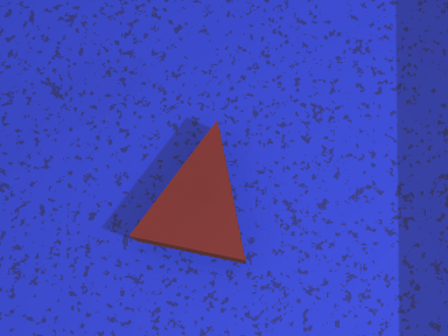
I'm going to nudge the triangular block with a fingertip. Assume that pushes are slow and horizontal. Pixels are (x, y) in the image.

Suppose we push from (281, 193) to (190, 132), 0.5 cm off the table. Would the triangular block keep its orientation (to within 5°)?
No
